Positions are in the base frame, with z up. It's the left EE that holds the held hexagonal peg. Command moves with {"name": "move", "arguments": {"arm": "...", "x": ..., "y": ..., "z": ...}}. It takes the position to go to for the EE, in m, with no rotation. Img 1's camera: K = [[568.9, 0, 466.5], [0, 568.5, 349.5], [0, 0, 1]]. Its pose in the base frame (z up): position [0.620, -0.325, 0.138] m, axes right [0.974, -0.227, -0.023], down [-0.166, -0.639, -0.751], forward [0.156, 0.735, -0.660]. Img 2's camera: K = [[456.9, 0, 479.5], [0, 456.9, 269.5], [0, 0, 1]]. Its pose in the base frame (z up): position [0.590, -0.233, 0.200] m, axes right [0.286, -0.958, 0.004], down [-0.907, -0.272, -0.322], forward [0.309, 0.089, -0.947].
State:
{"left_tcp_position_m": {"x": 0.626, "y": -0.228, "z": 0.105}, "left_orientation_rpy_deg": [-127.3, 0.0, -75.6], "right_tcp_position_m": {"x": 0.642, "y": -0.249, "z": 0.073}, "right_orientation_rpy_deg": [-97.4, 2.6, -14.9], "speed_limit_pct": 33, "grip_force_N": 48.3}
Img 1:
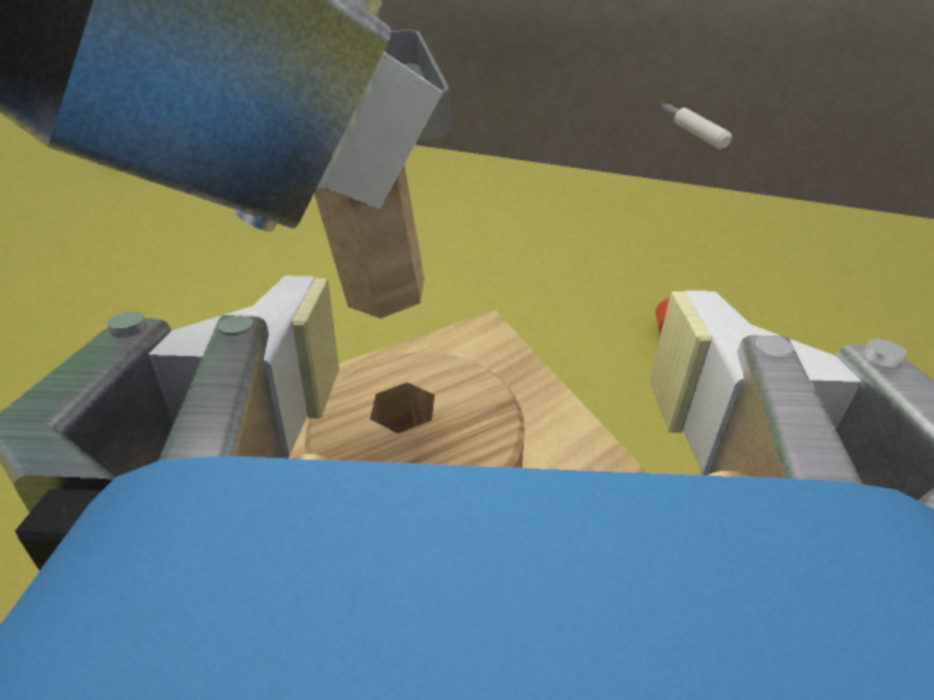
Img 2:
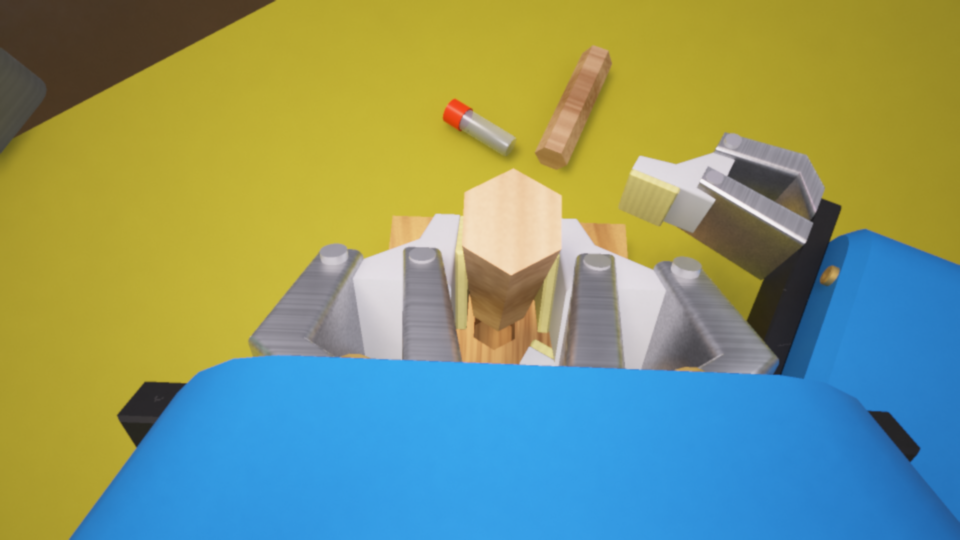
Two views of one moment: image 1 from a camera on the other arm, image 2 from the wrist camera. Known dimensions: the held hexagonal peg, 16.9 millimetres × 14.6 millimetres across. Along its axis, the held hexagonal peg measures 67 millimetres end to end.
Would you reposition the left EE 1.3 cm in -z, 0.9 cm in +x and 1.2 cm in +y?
{"name": "move", "arguments": {"arm": "left", "x": 0.635, "y": -0.216, "z": 0.092}}
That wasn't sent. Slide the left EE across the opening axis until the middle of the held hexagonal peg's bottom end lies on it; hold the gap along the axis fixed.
{"name": "move", "arguments": {"arm": "left", "x": 0.626, "y": -0.228, "z": 0.105}}
